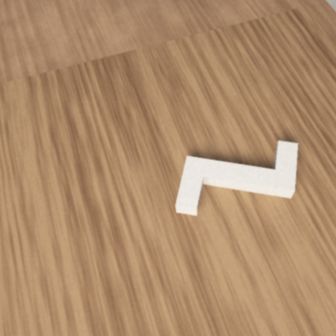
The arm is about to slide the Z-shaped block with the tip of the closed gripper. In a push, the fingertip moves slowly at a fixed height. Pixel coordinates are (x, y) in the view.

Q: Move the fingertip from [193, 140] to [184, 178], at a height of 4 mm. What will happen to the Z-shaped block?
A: It slides, and turns counterclockwise by about 25° (seen from above).
